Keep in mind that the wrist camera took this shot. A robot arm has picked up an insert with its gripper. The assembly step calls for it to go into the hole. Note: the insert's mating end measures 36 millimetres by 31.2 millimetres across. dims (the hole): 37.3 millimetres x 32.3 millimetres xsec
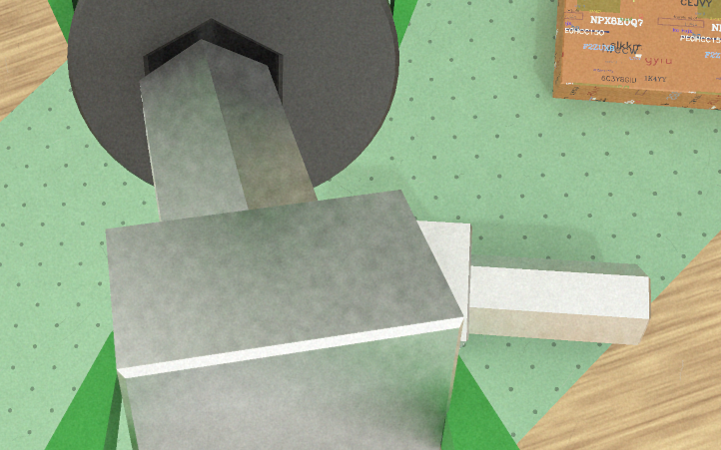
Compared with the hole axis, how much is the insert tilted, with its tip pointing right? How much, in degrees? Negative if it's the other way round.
-10
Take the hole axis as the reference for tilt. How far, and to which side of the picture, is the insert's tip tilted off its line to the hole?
10° to the left
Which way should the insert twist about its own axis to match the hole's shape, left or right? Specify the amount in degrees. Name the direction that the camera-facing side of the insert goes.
Right, 1°
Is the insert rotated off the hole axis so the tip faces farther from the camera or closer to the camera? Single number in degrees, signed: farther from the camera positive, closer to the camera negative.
1
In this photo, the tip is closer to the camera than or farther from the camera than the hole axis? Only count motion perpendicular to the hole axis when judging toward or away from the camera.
Farther
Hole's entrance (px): (214, 90)
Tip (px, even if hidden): (205, 102)
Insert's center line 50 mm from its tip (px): (237, 226)
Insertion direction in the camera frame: [-0.01, -0.65, 0.76]
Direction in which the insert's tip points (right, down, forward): [-0.17, -0.64, 0.75]
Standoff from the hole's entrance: 4 mm
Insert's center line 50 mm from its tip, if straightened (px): (196, 229)
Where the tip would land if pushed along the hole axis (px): (206, 93)
